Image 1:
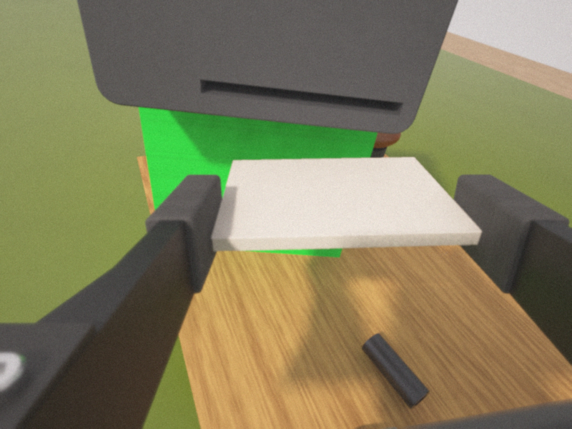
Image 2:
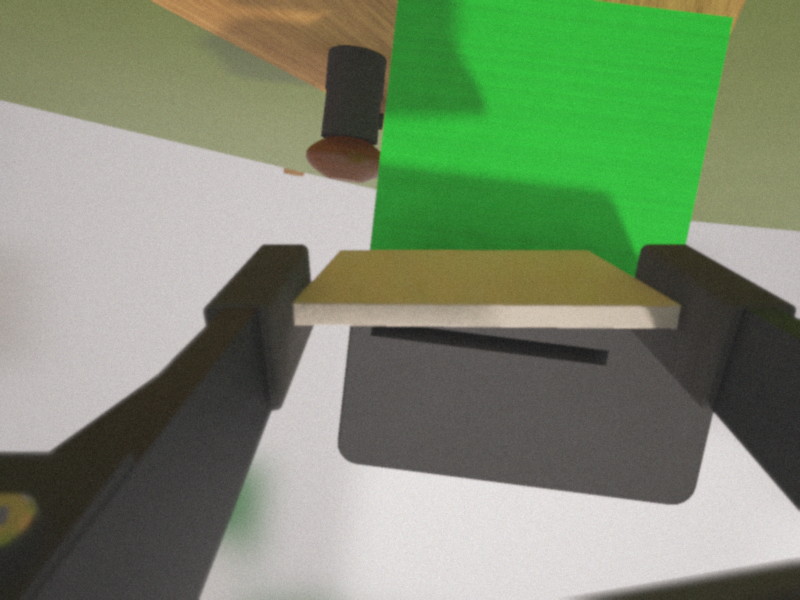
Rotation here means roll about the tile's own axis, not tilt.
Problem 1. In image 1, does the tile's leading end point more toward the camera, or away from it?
away
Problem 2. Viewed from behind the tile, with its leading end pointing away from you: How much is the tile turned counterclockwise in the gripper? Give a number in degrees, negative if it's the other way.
0
